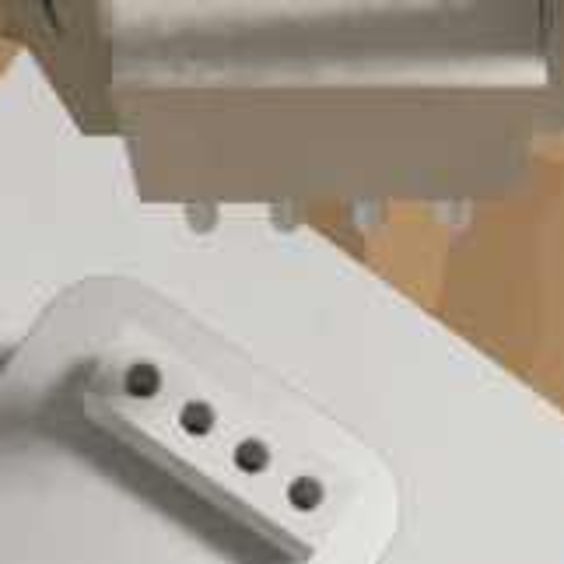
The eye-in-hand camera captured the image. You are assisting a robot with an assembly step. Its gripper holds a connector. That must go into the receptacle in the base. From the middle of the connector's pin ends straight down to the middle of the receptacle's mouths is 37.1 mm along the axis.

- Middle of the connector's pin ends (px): (327,217)
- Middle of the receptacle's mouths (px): (223,436)
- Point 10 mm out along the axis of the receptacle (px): (228,412)
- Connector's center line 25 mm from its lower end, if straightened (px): (372,75)

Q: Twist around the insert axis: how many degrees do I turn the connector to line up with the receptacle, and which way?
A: 33°, clockwise

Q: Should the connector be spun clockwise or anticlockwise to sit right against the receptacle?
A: clockwise

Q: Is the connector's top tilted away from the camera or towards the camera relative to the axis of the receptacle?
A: Away

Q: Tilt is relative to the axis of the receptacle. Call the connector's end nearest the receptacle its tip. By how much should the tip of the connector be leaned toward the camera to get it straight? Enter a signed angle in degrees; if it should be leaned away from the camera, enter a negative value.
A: -3°

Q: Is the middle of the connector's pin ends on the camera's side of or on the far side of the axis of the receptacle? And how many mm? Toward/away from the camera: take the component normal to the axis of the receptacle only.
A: Far side, 13 mm

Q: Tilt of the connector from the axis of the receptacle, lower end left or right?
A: Right

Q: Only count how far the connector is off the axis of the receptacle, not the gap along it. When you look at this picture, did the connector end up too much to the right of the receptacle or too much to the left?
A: right

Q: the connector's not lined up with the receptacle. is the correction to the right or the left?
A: to the left
